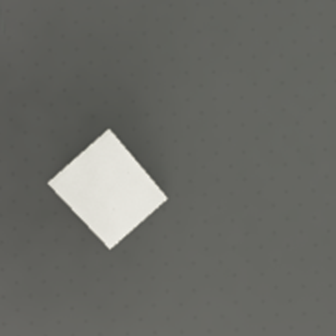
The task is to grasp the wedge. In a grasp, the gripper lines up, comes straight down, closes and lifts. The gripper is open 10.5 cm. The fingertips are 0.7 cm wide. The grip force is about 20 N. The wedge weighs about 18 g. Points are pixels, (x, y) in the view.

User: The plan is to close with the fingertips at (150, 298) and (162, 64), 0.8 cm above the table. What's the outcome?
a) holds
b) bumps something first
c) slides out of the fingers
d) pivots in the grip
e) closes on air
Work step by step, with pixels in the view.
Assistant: Way in: clear.
The fingers overlap it by 0.3 cm from their tips.
They meet a corner or a slope.
That's too steep for friction to hold.
Answer: c
